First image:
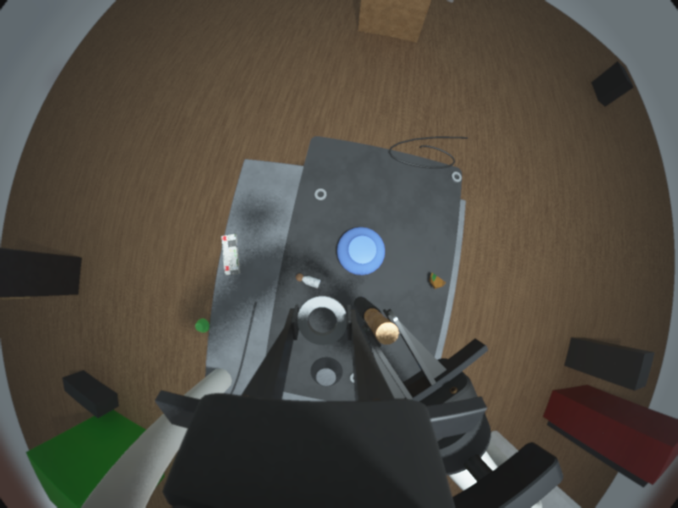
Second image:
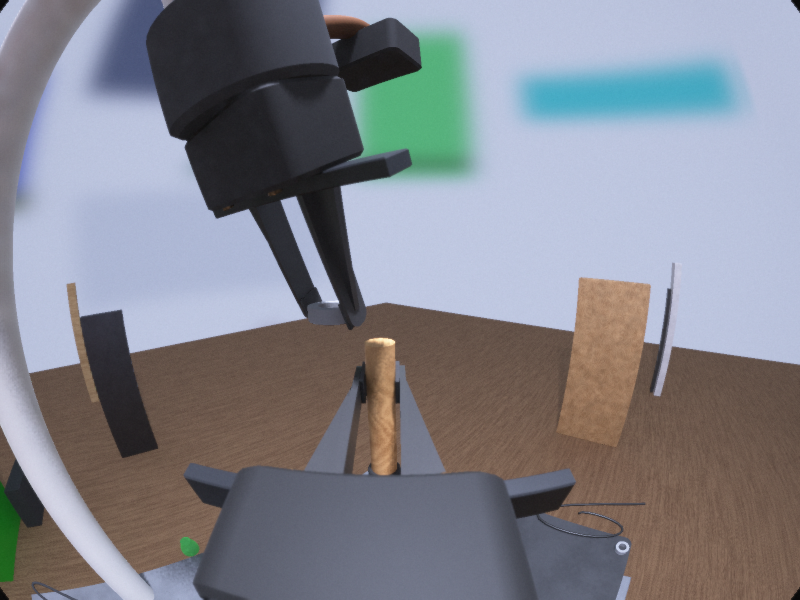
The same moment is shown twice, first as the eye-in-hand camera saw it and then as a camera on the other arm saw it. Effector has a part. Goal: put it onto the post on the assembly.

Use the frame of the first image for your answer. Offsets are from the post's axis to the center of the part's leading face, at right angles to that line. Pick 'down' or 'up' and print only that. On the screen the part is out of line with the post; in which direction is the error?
up
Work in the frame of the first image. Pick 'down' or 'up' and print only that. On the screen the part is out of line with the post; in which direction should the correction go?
down
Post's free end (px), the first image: (387, 333)
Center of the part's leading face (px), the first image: (322, 319)
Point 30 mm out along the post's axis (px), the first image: (401, 349)
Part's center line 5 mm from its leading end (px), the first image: (322, 320)
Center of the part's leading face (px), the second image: (333, 319)
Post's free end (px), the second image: (379, 342)
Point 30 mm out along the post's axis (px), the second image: (377, 264)
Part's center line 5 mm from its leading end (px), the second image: (332, 309)
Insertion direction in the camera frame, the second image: [0.01, 0.99, 0.16]
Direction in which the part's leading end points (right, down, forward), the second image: [0.00, 0.99, 0.17]
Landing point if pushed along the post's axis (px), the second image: (333, 326)
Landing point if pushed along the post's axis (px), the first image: (323, 317)
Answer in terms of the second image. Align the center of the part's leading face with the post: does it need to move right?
Yes
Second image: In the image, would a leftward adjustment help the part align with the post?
No
